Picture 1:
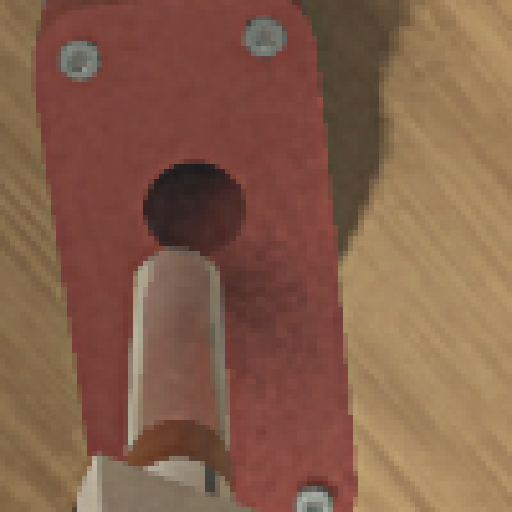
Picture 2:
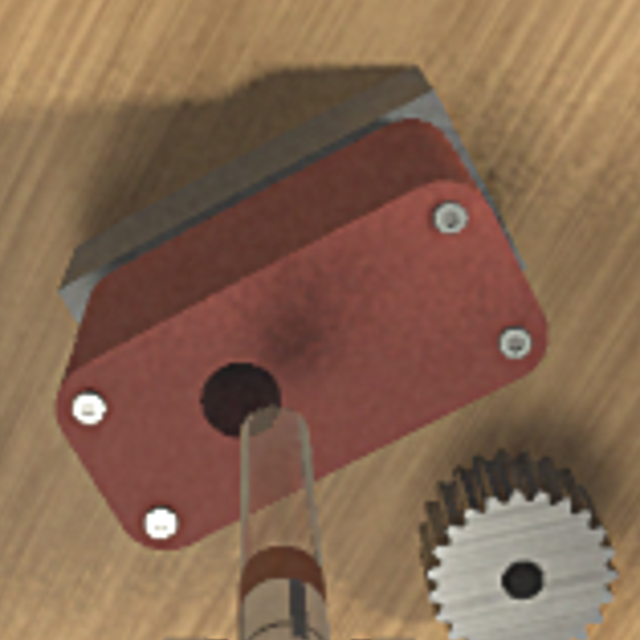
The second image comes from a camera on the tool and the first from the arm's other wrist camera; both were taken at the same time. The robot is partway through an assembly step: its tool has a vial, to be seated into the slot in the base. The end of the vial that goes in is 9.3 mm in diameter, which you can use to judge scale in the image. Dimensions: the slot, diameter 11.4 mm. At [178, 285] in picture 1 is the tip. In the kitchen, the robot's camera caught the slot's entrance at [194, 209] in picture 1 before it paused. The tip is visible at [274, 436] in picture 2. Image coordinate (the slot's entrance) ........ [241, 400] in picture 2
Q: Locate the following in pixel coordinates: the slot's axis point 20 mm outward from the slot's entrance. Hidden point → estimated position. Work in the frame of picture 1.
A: [199, 269]
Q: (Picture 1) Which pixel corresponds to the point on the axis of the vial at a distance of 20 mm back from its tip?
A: [178, 356]
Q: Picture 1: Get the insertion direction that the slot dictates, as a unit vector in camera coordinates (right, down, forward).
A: [0.01, -0.48, 0.88]
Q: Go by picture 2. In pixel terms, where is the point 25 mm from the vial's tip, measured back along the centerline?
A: [278, 509]
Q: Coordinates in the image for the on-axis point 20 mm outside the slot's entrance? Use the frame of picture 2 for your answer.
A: [240, 450]
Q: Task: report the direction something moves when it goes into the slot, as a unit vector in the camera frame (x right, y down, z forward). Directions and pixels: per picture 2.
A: [0.00, -0.49, 0.87]
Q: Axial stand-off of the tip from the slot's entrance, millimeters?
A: 13.8 mm
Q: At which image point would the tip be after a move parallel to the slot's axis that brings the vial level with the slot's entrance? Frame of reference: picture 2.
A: [273, 403]
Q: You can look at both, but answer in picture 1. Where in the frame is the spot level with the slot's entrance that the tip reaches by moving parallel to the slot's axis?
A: [176, 243]
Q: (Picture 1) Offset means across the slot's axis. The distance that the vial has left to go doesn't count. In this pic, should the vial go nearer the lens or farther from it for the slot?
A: Nearer
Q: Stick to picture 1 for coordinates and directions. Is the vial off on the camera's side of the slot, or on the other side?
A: the other side
